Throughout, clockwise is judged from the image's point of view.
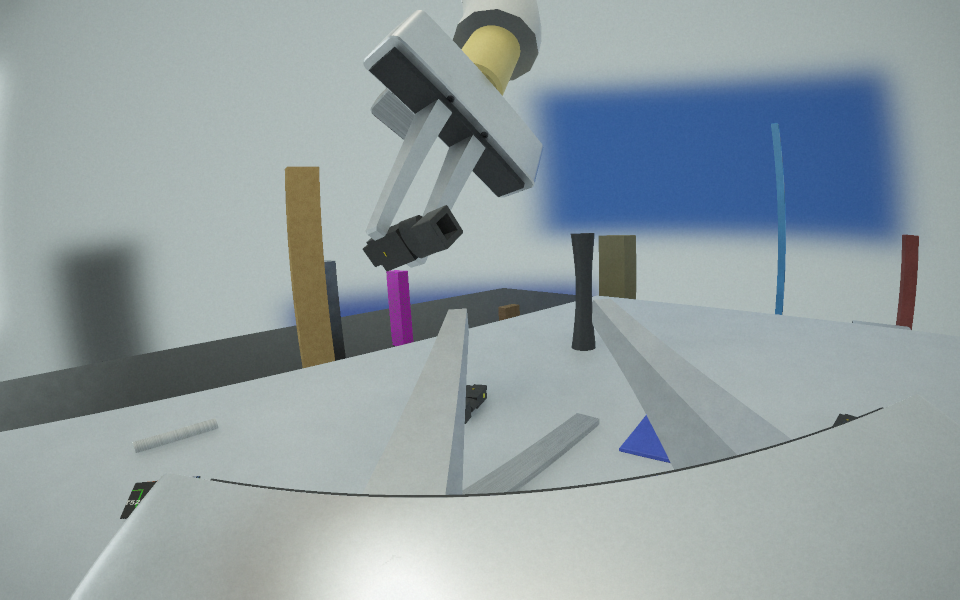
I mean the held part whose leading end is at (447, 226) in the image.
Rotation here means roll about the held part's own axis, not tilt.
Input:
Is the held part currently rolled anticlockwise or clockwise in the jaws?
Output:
Clockwise
